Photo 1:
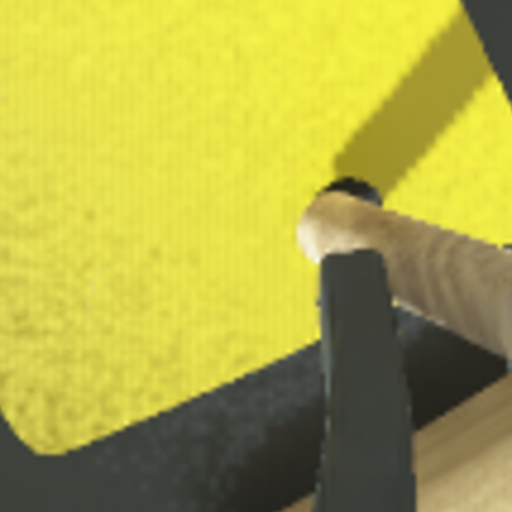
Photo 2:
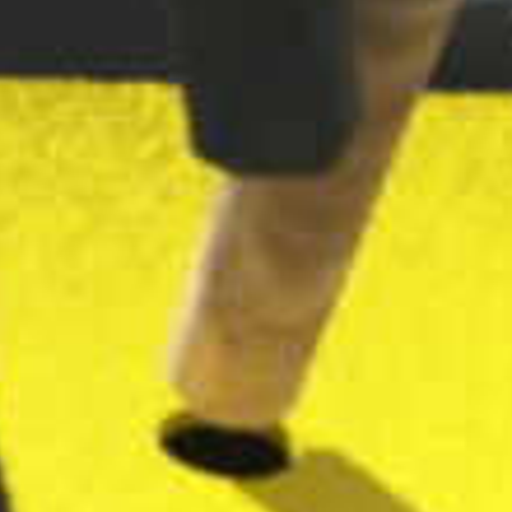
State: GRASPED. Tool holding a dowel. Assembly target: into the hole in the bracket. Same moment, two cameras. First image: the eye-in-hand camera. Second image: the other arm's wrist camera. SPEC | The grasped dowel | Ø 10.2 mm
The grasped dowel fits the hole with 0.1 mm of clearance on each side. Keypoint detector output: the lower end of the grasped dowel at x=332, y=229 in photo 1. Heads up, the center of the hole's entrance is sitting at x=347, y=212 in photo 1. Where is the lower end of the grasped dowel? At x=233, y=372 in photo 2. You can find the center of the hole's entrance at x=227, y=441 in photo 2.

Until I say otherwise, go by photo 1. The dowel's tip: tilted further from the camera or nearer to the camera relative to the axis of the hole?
Further

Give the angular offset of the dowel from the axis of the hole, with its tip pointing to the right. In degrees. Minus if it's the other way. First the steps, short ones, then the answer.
Tip at x=332, y=229
30 mm back along its center line: x=432, y=271
If it were straight, that would be at x=357, y=330
The difference has a component of 87.8 px to the right
At about 8.9 px/mm, that's 87.8 / 8.9 = 9.9 mm
Its tail end leans asin(9.9 / 30) = 19° that way, so its tip points to the left
So: -19

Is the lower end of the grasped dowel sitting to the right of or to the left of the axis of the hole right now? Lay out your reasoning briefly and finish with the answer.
Tip at x=332, y=229, hole at x=347, y=212
Gap along the axis ≈ 4.1 mm
Pushed straight in, it lands at x=329, y=217
Its miss has a component of 18.7 px to the left
Scale that way ≈ 7.18 px/mm
Offset = 18.7 / 7.18 = 2.6 mm
So: Left
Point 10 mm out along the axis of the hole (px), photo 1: x=355, y=240
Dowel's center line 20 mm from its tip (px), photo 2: x=304, y=177
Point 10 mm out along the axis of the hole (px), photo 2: x=243, y=318
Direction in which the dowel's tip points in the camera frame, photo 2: [-0.29, 0.53, 0.80]
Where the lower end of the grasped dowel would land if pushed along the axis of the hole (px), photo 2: x=227, y=422

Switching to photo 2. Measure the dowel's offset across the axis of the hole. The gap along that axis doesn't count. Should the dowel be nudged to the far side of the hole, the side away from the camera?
No

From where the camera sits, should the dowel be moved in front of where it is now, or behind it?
in front
